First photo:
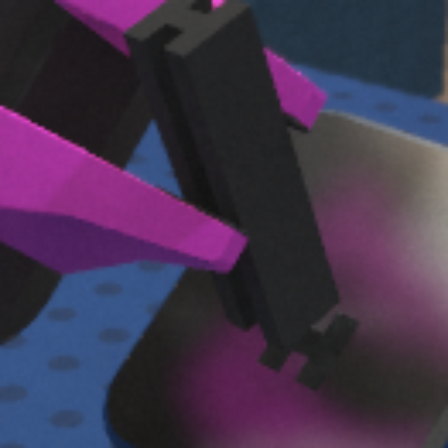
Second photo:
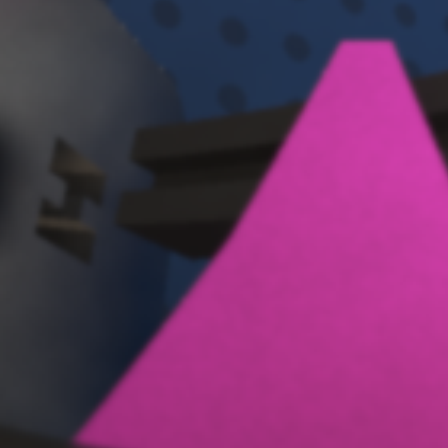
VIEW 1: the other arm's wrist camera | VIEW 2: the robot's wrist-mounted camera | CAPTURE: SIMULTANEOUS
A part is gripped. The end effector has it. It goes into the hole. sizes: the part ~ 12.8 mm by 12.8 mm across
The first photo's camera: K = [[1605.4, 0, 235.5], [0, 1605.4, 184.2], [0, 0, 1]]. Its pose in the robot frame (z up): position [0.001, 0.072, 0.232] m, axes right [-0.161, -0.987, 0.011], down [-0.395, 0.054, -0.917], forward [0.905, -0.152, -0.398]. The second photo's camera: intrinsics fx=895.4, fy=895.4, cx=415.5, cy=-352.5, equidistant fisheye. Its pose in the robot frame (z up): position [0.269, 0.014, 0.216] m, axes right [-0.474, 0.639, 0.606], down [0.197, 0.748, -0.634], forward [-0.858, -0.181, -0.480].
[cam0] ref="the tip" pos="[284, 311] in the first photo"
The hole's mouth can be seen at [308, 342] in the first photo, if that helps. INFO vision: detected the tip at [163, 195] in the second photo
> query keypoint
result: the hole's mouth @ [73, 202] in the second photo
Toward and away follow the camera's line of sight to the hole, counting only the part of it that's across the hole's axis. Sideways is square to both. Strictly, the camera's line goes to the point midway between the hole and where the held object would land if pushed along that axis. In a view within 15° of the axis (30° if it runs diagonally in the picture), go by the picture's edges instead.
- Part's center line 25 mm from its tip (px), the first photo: [243, 190]
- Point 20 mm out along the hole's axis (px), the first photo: [253, 284]
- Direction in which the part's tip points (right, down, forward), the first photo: [0.26, 0.76, 0.60]
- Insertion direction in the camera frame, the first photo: [0.45, 0.51, 0.73]
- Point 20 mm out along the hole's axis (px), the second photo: [220, 212]
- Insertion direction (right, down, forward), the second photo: [-0.98, 0.16, 0.13]
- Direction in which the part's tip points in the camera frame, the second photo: [-0.85, 0.40, 0.33]
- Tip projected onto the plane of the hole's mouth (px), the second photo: [75, 189]
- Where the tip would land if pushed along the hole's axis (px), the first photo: [316, 346]
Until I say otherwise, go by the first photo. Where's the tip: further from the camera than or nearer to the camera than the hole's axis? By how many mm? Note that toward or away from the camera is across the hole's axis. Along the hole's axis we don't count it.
Nearer, 1.8 mm
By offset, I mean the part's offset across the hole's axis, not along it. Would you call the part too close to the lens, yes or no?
Yes
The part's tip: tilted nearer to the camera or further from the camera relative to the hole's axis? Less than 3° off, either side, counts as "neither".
Nearer
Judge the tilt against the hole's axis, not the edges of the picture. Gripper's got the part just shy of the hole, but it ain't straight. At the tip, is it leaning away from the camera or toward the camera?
Toward
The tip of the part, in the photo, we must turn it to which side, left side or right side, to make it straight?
right
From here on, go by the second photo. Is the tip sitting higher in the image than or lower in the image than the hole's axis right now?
Higher
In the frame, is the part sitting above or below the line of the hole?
Above
